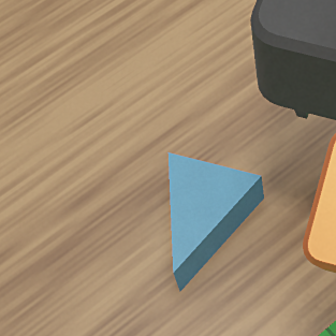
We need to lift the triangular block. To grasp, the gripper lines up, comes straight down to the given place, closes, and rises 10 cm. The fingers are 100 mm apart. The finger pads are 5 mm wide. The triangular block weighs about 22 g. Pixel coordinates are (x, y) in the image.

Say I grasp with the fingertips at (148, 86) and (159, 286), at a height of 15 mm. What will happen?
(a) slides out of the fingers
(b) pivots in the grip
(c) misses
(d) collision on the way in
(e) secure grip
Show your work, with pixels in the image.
Way in: clear.
Between the pads: nothing. They close 4 mm to the side of it.
Answer: c
